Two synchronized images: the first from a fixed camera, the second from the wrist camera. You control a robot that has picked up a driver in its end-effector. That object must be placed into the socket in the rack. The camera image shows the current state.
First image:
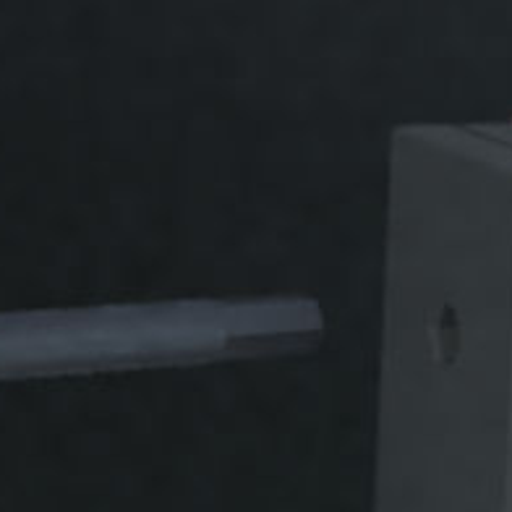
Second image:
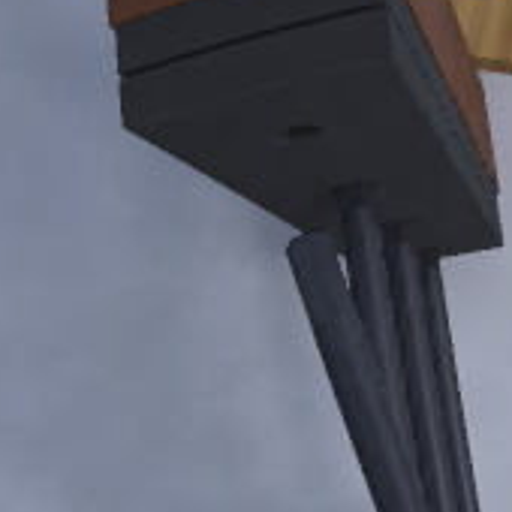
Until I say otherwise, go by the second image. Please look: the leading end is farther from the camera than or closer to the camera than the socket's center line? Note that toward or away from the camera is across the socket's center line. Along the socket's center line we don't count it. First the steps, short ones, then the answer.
The second image: leading end at (306, 238), socket at (295, 135)
The first image: leading end at (310, 322), socket at (443, 334)
Let g be the gap along the axis, d the offset away from the second image's camera, and s the offset to the right in the second image
s ≈ -0.4 mm
In the second image it looks 11.5 mm out along the axis: 0.95 g + 0.32 d = 11.5
In the first image it looks -1.5 mm across the axis (down is positive): 0.89 d + 0.45 s = -1.5
Solving: g = 12.6 mm, d = -1.5 mm
So: closer
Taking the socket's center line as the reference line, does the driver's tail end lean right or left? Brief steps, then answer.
Leading end at (306, 238)
30 mm back along its center line: (396, 494)
If it were straight, that would be at (349, 507)
The difference has a component of 48.5 px right
At about 9.24 px/mm, that's 48.5 / 9.24 = 5.2 mm
Its tail end leans asin(5.2 / 30) = 10° that way, so its leading end points left
So: right
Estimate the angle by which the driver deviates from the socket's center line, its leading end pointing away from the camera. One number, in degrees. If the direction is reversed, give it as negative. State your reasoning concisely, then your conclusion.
If it were straight, the driver would be seen about 77° from end-on
It's seen about 74° from end-on
Its tail end leans 77 - 74 = 3° closer to the camera, so its leading end points farther from the camera
So: 3
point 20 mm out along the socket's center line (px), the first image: (228, 343)
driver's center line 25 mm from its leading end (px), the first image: (53, 342)
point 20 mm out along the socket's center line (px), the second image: (319, 304)
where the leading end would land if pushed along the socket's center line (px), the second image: (291, 131)
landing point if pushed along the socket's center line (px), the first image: (444, 317)
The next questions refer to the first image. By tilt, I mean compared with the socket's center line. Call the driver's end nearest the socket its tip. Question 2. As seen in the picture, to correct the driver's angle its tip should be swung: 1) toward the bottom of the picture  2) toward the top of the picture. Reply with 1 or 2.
1
